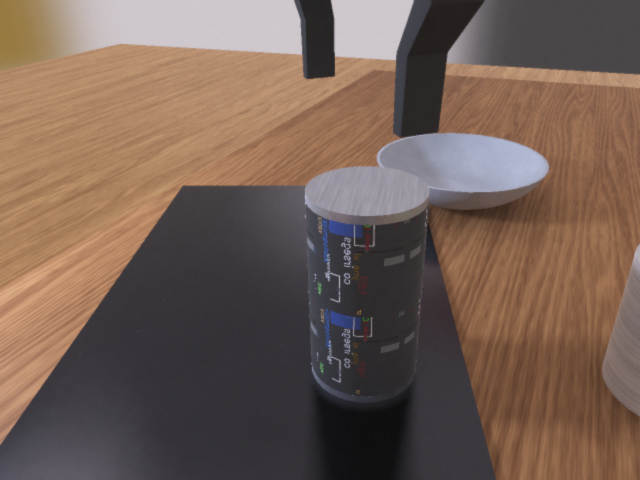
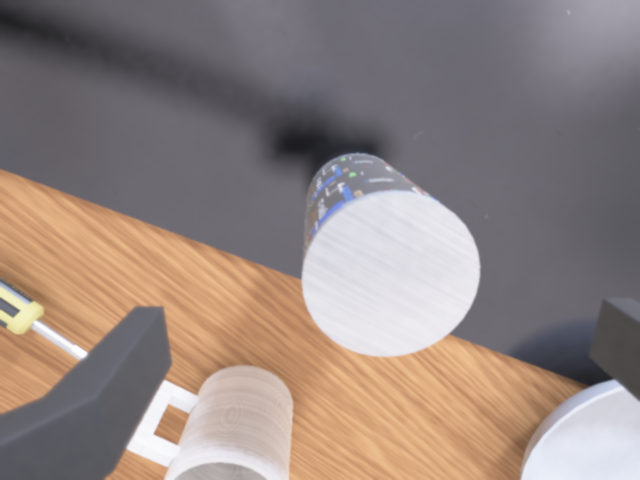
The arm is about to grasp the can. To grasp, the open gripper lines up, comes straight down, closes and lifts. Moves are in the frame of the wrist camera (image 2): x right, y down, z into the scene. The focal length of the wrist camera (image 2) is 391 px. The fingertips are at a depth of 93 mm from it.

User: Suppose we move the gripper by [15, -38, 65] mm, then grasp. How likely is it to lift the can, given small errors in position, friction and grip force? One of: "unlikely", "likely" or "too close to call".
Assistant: too close to call

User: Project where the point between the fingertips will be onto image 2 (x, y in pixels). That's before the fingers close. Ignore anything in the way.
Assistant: [393, 199]
